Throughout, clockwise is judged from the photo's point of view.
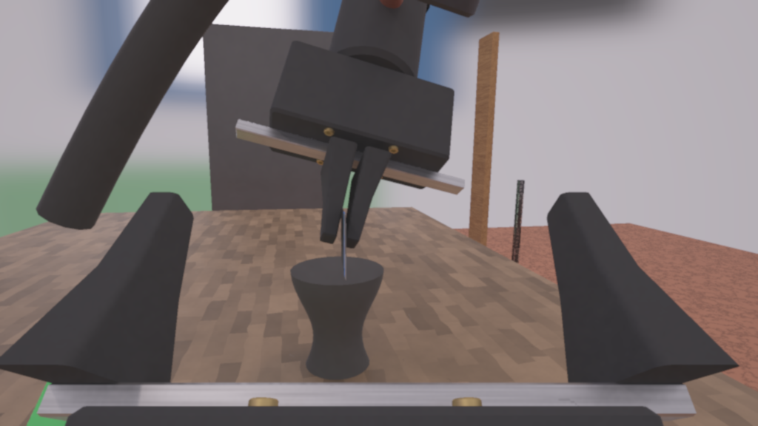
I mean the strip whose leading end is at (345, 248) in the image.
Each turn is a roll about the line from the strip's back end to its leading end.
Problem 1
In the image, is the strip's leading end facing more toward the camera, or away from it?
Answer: toward

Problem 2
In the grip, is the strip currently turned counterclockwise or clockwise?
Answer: counterclockwise
